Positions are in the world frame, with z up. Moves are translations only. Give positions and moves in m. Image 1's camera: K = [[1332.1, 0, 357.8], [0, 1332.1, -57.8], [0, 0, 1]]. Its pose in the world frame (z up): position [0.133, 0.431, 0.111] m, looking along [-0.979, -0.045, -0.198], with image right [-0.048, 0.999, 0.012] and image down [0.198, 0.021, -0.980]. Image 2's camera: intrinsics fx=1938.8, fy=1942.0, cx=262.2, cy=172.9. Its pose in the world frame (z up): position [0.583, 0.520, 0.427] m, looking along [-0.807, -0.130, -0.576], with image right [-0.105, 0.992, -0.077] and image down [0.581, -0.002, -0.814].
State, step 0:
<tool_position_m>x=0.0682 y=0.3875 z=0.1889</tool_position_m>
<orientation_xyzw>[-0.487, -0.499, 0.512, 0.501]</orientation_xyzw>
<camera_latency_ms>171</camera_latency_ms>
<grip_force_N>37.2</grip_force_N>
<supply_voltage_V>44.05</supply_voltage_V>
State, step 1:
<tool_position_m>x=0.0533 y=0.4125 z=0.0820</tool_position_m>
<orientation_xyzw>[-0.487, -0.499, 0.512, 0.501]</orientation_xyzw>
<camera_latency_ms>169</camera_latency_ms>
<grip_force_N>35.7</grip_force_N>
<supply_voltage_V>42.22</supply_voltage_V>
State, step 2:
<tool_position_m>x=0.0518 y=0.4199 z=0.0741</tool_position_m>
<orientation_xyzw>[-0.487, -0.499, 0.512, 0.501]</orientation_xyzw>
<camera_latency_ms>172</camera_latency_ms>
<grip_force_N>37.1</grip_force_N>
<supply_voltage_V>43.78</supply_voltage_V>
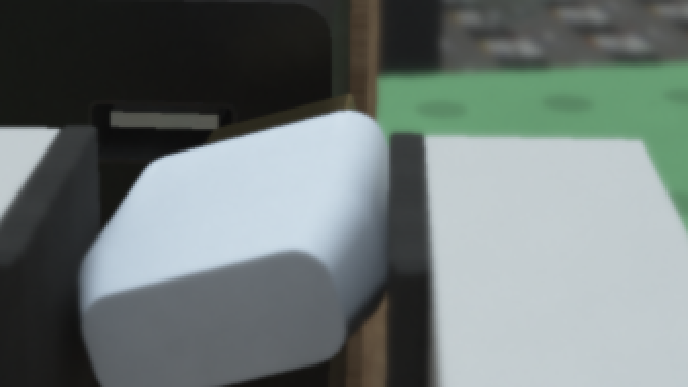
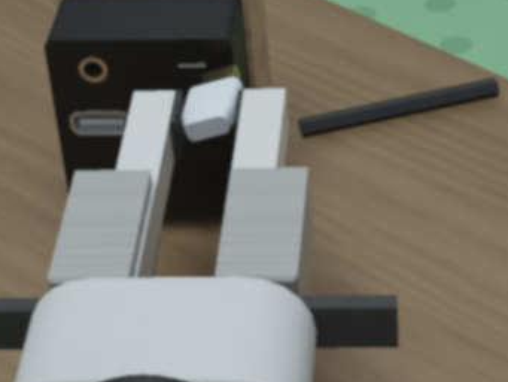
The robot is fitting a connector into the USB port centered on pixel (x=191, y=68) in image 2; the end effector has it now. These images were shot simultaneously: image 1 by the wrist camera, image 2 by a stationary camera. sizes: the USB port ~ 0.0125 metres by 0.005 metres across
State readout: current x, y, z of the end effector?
x=0.0518 y=0.4199 z=0.0741

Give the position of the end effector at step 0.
x=0.0682 y=0.3875 z=0.1889

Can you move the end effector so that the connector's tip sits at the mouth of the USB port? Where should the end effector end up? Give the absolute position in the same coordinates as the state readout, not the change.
x=0.0439 y=0.4079 z=0.0712
